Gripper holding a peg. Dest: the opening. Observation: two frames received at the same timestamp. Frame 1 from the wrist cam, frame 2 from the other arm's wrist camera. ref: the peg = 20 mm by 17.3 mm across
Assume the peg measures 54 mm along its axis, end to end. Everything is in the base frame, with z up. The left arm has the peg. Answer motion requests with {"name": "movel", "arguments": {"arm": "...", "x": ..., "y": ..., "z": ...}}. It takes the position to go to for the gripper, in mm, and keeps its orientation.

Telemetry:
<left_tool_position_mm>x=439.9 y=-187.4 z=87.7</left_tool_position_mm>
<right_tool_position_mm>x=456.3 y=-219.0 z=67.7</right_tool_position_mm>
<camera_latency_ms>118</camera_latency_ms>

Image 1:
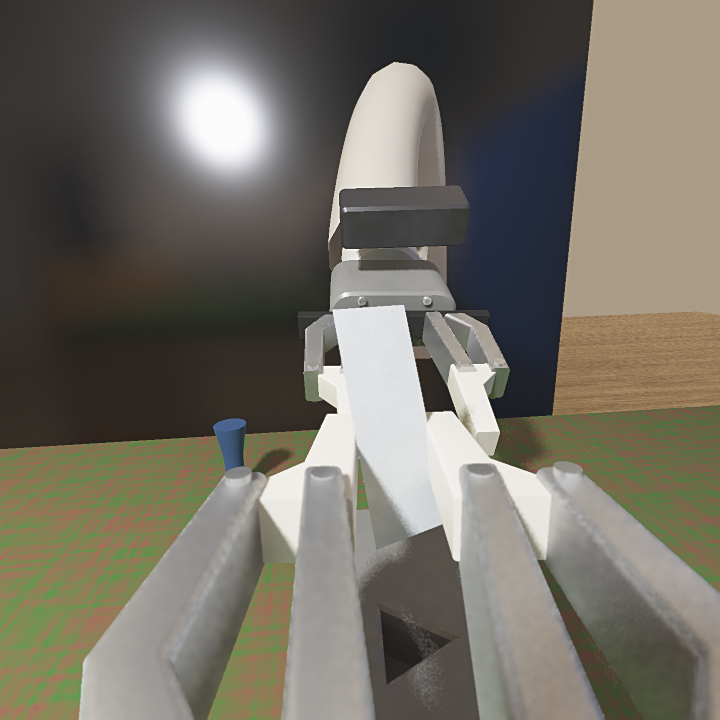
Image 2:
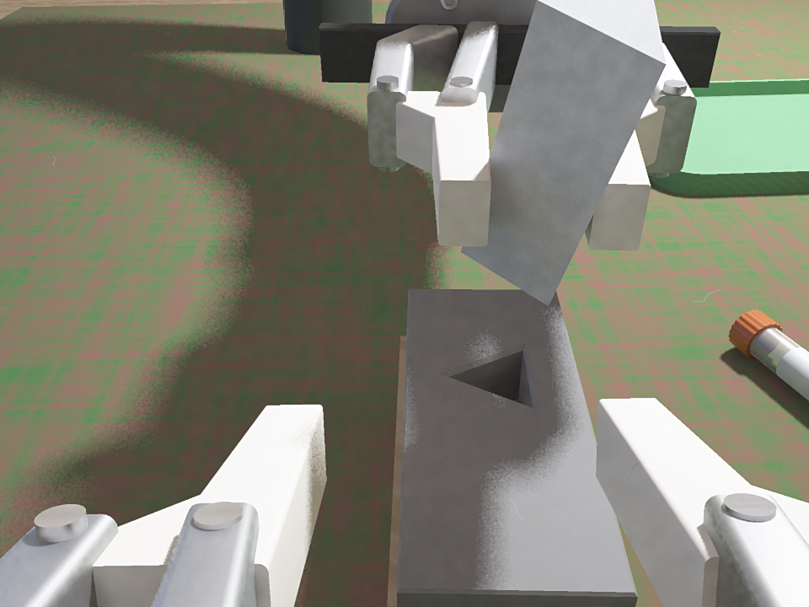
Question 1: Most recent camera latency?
118 ms
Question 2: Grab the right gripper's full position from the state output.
x=456.3 y=-219.0 z=67.7
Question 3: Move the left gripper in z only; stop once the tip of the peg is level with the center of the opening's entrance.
{"name": "movel", "arguments": {"arm": "left", "x": 439.9, "y": -187.4, "z": 57.2}}
